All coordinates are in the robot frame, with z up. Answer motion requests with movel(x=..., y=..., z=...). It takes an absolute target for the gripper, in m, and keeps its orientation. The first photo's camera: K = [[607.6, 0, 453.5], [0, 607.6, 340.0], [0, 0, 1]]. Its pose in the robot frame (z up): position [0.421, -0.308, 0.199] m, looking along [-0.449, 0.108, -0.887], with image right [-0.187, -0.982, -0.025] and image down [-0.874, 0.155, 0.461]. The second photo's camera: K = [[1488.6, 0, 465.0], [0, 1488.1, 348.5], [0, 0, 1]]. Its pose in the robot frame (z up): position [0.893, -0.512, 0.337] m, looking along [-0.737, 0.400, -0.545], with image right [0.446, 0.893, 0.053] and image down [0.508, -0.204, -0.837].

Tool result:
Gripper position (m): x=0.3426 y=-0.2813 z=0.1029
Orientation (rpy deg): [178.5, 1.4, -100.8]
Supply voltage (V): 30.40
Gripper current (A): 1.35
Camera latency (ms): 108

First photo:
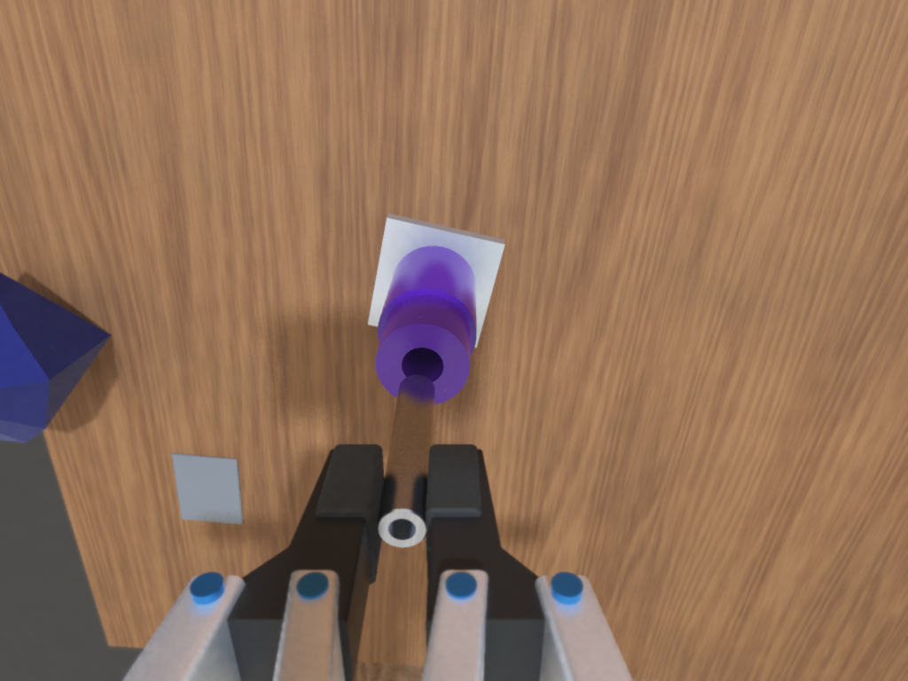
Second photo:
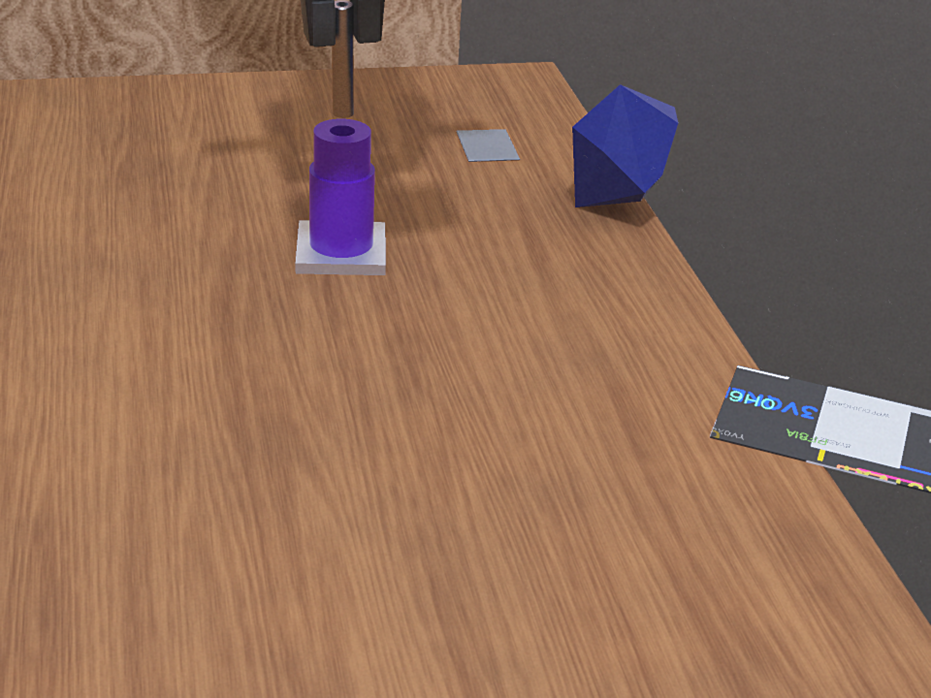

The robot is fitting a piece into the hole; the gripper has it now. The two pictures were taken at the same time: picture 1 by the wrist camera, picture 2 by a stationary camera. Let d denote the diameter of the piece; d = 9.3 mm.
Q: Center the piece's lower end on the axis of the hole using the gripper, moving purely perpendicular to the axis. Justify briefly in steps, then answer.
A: Now at x=0.3426 y=-0.2813 z=0.1029
Move by x=0.0031 y=-0.0017 z=0.0000
x: 0.3426 + 0.0031 = 0.3457
y: -0.2813 - 0.0017 = -0.2830
z: 0.1029 + 0.0000 = 0.1029
Final answer: movel(x=0.3457, y=-0.2830, z=0.1029)

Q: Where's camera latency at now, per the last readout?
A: 108 ms
